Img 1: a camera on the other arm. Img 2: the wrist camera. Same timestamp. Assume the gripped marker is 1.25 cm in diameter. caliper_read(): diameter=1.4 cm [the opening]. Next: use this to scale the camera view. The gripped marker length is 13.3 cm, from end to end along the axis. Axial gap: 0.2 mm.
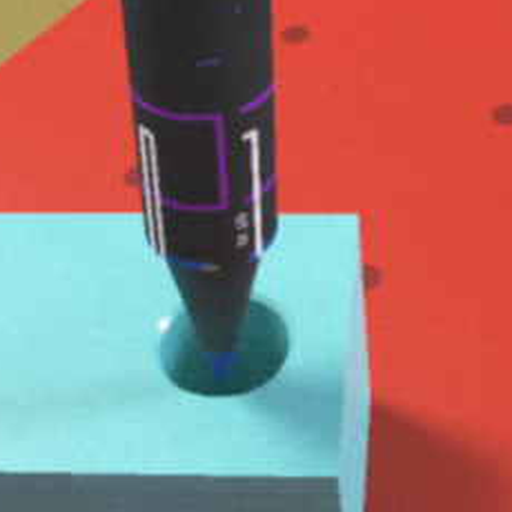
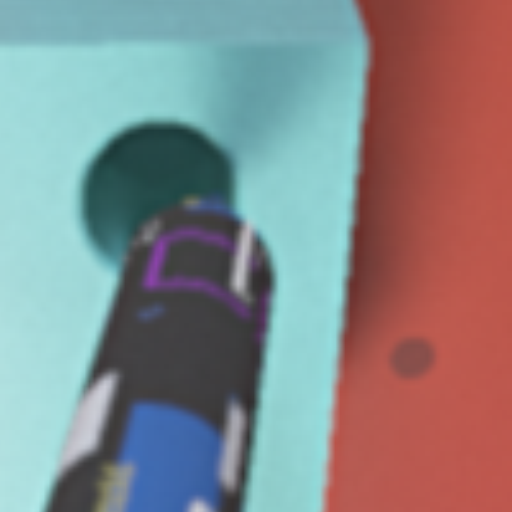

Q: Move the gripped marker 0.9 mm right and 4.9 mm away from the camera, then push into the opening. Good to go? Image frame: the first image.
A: No. Tilt the gripped marker's tail end 5 deg left and 6 deg toward the camera, pivoting on its leading end. Then make that move, and guide it straight in.
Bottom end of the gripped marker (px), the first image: (221, 377)
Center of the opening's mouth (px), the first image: (223, 341)
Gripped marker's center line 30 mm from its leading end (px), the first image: (205, 133)
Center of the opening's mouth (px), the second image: (159, 204)
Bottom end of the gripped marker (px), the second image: (216, 200)
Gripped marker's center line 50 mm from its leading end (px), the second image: (158, 455)
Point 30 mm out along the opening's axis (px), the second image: (169, 362)
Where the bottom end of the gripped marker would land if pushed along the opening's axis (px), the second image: (216, 199)
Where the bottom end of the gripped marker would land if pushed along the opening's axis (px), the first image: (221, 378)
